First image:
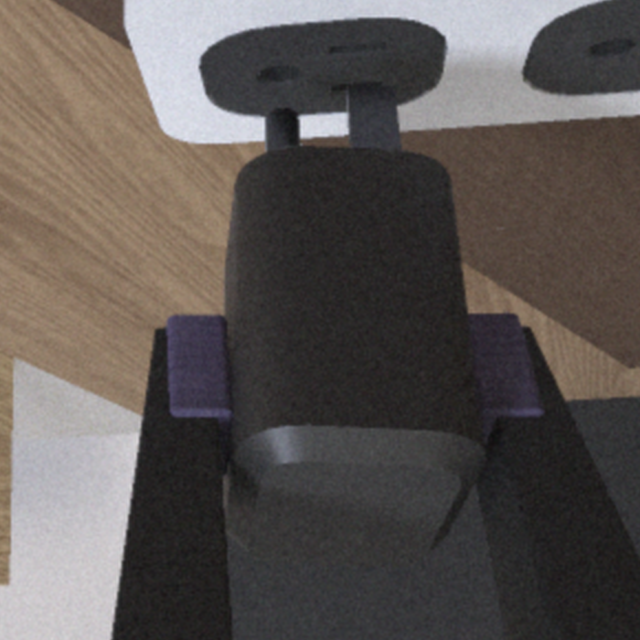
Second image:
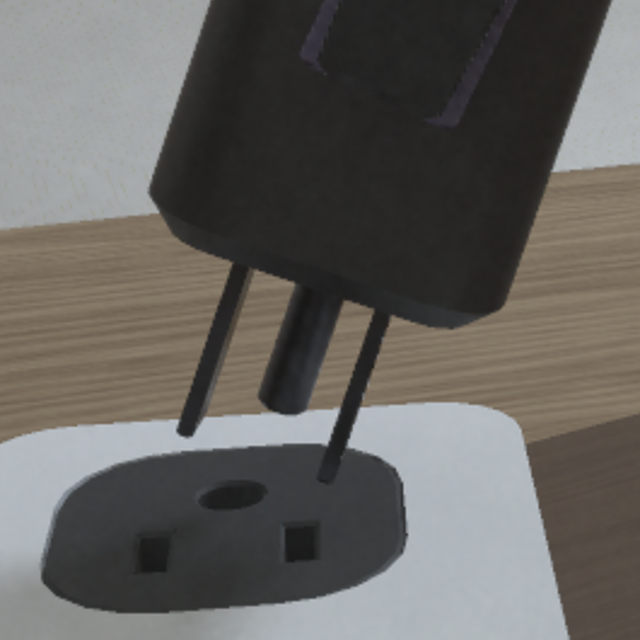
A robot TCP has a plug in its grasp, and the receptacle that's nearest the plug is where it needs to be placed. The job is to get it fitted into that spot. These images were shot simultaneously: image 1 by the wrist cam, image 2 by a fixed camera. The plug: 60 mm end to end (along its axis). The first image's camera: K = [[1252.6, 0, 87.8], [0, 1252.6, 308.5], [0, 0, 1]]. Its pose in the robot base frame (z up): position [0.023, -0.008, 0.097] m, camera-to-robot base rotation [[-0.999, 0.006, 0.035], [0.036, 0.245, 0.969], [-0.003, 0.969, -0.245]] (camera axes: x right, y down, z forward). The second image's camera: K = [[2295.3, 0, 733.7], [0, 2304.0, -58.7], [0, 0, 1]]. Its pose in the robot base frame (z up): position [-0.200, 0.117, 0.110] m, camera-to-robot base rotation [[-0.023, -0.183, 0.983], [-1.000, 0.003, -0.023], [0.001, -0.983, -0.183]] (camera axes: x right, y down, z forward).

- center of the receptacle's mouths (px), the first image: x=321, y=72
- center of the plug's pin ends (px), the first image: x=324, y=118
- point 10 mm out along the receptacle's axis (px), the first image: x=324, y=138
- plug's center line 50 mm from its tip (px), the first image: x=343, y=440
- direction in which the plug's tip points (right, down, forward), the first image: [0.06, -0.83, 0.55]
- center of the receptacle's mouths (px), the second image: x=228, y=521
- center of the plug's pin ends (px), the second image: x=269, y=428
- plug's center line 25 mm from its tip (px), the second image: x=357, y=171
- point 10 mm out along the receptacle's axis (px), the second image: x=224, y=416
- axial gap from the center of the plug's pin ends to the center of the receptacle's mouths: 9 mm
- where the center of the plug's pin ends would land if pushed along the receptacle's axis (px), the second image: x=273, y=519
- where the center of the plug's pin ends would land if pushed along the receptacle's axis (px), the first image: x=322, y=60
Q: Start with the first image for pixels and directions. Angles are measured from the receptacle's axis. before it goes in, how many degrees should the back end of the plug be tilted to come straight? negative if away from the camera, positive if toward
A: -20°
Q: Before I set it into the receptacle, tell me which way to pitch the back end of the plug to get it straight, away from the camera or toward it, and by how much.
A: Away from the camera by 20°
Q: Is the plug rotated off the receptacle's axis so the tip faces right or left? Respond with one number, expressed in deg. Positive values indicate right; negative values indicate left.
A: 0
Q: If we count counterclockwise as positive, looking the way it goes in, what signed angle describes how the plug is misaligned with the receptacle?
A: -9°
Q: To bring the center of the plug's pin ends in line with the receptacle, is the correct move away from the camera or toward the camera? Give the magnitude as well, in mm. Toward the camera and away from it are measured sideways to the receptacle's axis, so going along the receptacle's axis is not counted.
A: away, 4 mm
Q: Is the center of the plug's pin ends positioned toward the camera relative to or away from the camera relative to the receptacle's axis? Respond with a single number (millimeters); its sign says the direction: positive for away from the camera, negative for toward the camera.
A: -4
